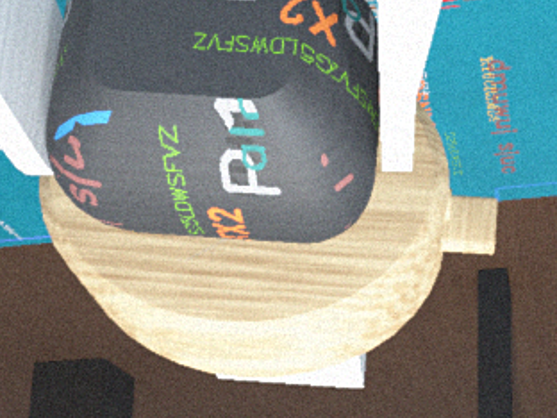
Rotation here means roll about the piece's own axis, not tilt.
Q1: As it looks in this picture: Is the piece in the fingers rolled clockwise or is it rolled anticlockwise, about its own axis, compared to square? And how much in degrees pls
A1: Clockwise, 5°
